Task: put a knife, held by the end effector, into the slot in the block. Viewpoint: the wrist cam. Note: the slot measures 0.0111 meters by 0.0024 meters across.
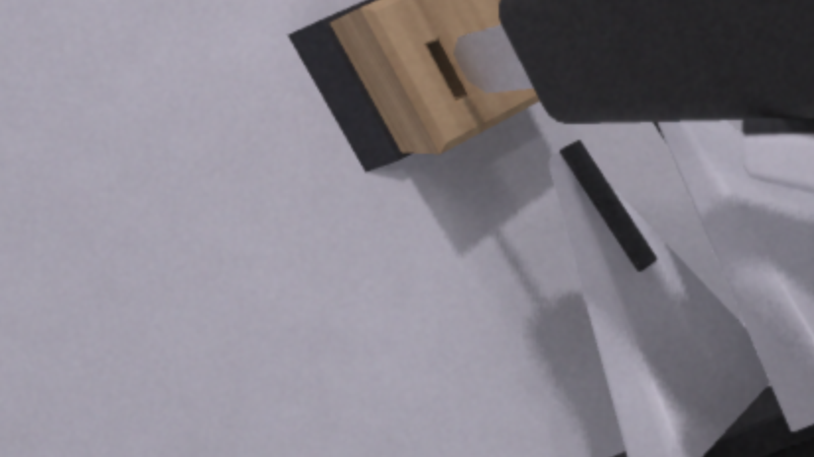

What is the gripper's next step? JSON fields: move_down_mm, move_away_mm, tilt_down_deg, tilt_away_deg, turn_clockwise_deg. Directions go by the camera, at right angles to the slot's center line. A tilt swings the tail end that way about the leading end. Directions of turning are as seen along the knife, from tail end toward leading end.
{"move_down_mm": 0.2, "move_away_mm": 0.2, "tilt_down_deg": 0, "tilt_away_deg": 0, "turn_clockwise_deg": 0}
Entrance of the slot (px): (448, 70)
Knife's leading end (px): (461, 66)
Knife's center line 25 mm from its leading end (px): (509, 57)
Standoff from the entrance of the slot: 9.4 mm
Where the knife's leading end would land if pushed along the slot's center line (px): (446, 69)
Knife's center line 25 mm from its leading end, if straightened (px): (509, 57)
